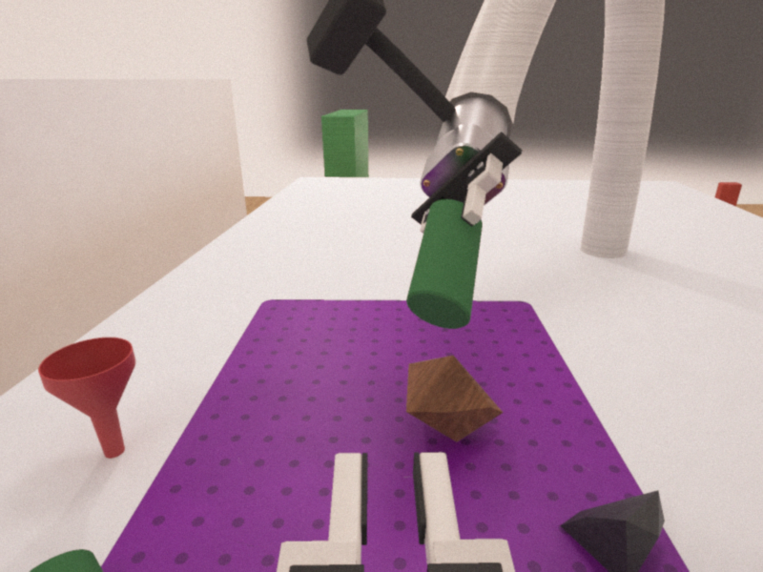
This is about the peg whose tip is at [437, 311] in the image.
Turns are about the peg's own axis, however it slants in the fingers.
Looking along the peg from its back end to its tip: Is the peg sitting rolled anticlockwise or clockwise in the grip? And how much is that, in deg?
Clockwise, 11°
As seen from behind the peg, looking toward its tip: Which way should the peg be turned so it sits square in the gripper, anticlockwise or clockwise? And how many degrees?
Anticlockwise, 11°
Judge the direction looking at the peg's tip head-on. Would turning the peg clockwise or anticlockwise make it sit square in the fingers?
Clockwise
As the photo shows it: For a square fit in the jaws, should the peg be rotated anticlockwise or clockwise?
Clockwise
